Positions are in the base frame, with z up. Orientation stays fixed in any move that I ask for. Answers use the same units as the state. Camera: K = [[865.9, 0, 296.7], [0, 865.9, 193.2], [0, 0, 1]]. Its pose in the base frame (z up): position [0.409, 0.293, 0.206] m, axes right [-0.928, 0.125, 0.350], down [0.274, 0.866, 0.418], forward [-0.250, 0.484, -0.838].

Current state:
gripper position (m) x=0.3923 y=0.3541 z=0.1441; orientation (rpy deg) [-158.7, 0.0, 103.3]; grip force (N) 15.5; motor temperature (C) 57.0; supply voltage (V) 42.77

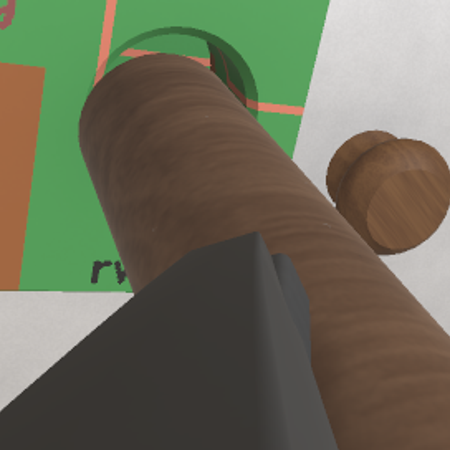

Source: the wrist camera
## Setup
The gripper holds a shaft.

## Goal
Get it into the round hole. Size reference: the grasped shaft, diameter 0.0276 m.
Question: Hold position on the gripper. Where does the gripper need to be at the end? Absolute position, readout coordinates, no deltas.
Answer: x=0.3923 y=0.3541 z=0.1441

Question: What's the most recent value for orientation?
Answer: [-158.7, 0.0, 103.3]
